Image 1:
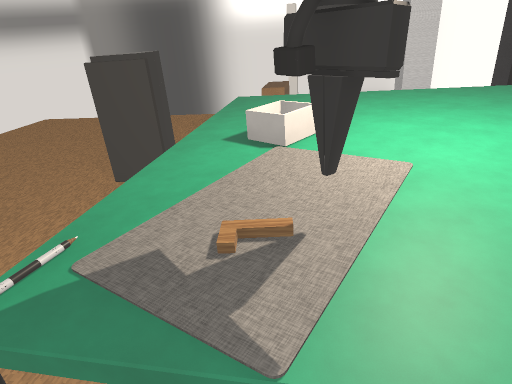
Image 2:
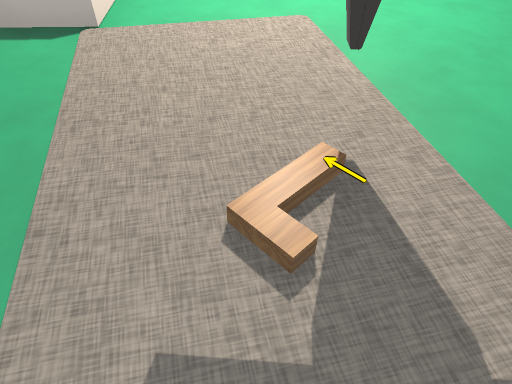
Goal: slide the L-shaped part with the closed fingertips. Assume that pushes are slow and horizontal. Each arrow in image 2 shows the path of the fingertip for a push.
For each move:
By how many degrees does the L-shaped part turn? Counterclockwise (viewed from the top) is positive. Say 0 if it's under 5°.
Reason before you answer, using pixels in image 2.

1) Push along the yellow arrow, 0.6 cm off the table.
Center of mass: (288, 198)
Path: (364, 180) to (326, 158)
Looking along the push, its line passes 4.5 cm right of the center of mass.
Pushing on the right turns it counterclockwise.
Answer: 17
